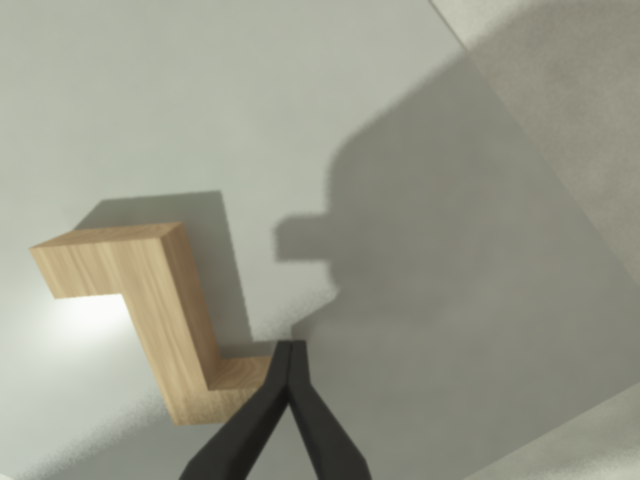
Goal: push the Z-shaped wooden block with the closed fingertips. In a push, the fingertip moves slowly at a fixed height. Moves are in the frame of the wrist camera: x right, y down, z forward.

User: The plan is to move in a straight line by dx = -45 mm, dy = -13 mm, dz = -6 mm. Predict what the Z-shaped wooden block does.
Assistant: It slides along with almost no turn.

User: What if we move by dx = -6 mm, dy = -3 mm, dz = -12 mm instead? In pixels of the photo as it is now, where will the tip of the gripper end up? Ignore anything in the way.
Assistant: (269, 357)

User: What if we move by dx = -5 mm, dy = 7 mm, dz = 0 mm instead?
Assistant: (279, 371)

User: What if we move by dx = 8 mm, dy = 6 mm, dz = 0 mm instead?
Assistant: (315, 367)
